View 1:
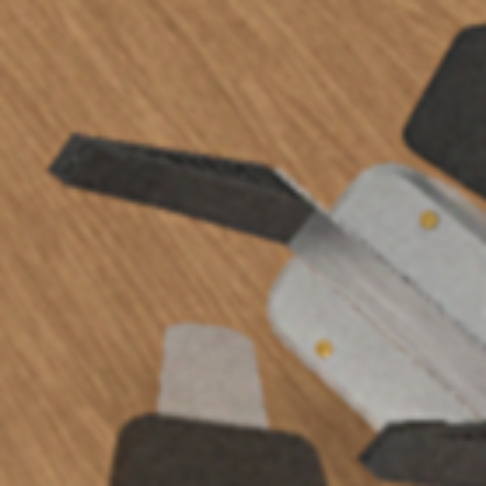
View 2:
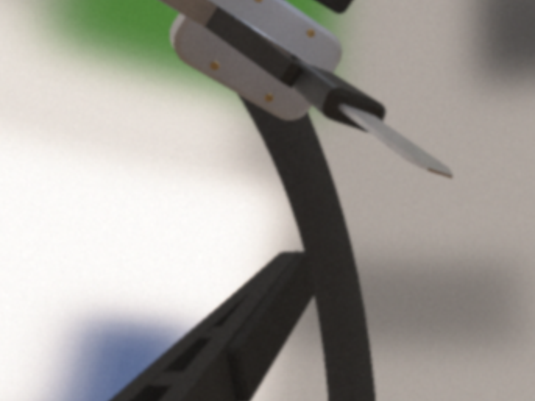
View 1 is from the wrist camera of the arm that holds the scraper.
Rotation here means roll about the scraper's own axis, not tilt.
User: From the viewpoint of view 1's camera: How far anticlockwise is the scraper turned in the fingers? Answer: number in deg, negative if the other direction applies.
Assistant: -12

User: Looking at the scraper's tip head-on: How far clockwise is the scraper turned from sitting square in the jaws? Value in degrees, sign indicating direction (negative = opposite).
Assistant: -12

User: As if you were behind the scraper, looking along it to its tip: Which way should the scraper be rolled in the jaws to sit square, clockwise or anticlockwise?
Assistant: Anticlockwise
